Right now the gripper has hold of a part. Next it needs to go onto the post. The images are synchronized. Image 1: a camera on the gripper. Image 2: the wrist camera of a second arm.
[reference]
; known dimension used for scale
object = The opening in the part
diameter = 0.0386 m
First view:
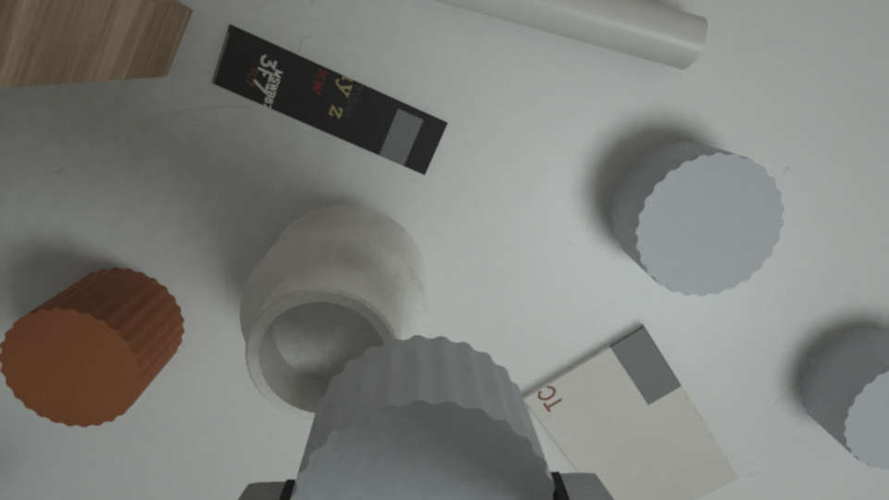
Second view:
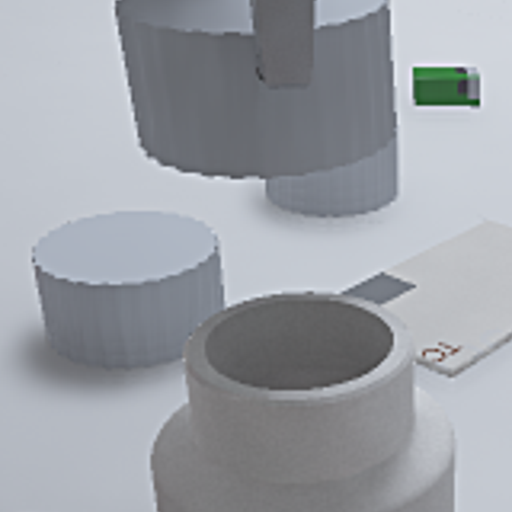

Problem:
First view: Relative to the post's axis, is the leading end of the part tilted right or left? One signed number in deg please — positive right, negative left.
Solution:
0
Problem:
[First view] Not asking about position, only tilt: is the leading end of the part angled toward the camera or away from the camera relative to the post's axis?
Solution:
Away
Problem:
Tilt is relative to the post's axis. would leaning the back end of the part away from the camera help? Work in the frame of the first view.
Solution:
yes
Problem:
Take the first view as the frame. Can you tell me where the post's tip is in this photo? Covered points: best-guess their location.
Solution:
(322, 359)
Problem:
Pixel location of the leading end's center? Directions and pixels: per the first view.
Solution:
(422, 433)
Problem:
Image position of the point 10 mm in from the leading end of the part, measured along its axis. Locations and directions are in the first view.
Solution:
(423, 466)
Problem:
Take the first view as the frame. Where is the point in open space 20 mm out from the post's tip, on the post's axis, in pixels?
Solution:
(307, 407)
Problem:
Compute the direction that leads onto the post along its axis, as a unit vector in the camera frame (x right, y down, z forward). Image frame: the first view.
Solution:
[-0.04, -0.32, 0.95]
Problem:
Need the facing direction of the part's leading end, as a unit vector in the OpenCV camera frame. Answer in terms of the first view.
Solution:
[-0.05, -0.28, 0.96]
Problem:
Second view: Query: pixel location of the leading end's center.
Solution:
(271, 132)
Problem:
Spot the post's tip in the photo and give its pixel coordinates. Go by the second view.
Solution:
(300, 341)
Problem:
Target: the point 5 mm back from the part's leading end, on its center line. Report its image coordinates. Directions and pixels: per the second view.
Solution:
(268, 104)
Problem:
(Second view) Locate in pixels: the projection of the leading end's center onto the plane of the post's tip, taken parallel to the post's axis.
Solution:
(282, 278)
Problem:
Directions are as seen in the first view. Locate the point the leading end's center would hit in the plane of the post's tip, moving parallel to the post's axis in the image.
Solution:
(421, 361)
